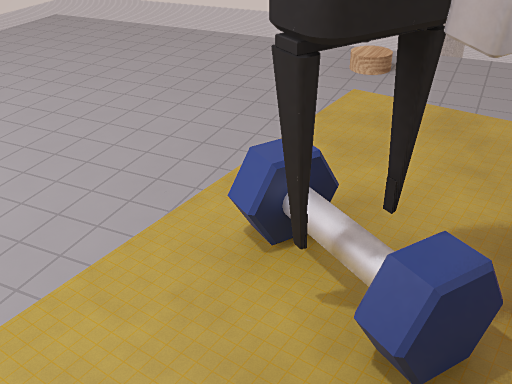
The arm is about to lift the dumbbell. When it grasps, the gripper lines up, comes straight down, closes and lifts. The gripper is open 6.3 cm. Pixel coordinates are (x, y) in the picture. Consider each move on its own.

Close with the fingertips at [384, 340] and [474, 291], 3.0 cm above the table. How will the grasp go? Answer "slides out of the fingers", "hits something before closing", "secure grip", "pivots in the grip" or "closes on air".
hits something before closing

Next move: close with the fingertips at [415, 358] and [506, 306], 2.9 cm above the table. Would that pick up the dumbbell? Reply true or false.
false
